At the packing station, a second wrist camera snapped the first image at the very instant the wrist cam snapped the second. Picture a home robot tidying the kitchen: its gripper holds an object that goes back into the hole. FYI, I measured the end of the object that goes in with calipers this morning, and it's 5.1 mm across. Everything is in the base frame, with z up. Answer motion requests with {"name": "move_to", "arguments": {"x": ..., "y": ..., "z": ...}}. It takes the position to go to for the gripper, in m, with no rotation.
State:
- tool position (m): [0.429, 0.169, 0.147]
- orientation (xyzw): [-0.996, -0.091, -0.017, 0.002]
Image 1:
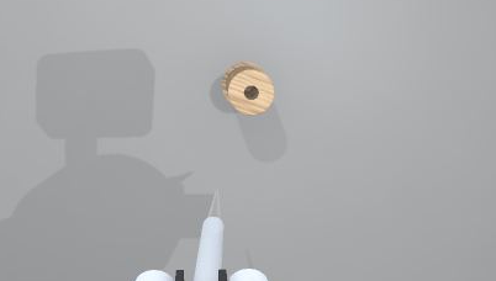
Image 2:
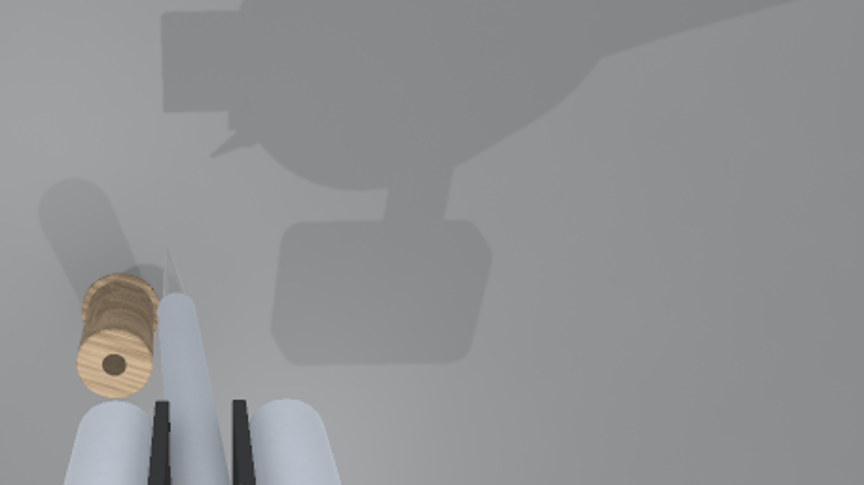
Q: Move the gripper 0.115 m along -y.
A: {"name": "move_to", "arguments": {"x": 0.429, "y": 0.054, "z": 0.147}}
